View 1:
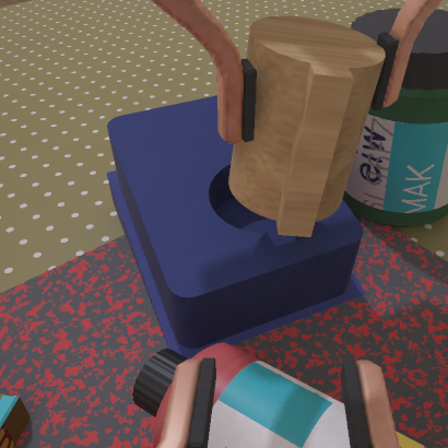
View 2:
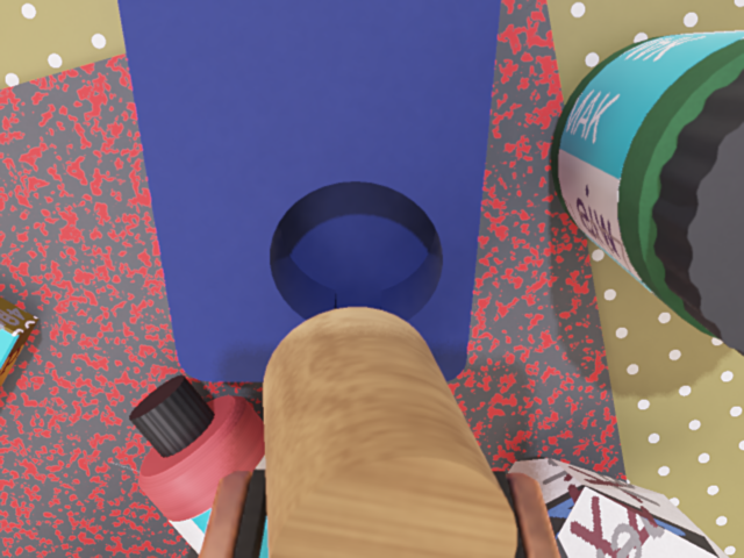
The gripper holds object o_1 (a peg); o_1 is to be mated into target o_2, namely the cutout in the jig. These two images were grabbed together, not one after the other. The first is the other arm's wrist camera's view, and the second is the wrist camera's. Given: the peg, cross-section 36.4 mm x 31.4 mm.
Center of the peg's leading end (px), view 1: (285, 187)
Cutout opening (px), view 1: (261, 192)
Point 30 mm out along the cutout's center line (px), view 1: (266, 116)
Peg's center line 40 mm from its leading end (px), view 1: (316, 45)
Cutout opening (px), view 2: (356, 263)
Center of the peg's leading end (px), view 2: (350, 385)
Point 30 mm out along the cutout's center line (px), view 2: (351, 355)
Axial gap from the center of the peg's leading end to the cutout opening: 0.017 m
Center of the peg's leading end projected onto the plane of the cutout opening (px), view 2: (353, 331)
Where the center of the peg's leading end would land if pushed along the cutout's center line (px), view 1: (280, 228)

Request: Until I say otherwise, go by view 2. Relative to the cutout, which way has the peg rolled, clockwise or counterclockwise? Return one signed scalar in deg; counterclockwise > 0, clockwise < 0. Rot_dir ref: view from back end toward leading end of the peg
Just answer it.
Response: -21

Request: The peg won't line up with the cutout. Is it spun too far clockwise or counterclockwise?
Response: It's spun 21° too far clockwise.

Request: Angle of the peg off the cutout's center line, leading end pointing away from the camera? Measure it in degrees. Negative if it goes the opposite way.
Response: 7

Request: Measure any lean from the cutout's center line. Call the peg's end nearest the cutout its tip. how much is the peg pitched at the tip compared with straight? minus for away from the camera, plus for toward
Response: -7°

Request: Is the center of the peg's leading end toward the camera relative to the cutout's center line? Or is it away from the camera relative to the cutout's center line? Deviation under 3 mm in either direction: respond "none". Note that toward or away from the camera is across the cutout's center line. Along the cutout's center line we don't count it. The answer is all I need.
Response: Away

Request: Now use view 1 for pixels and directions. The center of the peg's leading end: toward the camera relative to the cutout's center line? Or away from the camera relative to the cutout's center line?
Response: Toward

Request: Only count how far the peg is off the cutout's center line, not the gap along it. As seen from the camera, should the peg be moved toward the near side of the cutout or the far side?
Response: far
